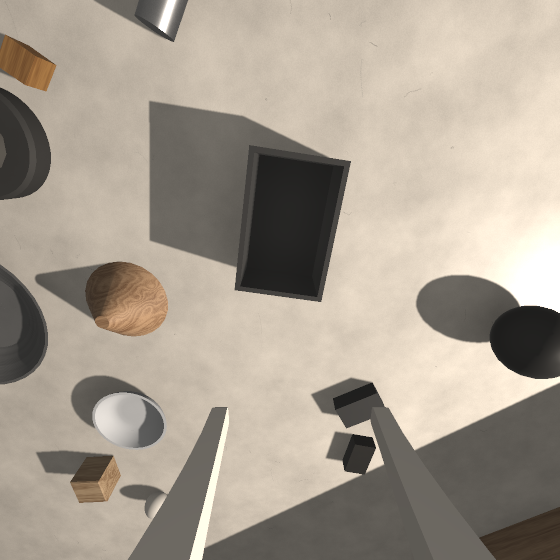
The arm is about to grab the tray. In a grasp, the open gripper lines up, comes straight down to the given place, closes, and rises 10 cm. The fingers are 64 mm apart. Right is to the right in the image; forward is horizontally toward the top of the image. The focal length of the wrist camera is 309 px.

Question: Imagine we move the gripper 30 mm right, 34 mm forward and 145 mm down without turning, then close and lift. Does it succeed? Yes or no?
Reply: Yes

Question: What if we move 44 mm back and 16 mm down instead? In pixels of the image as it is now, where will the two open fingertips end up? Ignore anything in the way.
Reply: (238, 454) and (354, 454)

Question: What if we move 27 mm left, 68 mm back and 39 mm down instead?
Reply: (203, 450) and (302, 450)

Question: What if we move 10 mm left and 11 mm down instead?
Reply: (211, 396) and (343, 396)

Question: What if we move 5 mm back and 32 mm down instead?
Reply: (238, 376) and (354, 376)

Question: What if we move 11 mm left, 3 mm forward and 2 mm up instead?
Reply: (203, 412) and (349, 412)

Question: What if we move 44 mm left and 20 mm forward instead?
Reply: (123, 376) and (272, 376)

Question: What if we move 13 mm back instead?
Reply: (230, 435) and (368, 435)

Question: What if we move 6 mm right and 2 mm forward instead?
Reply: (242, 410) and (385, 410)
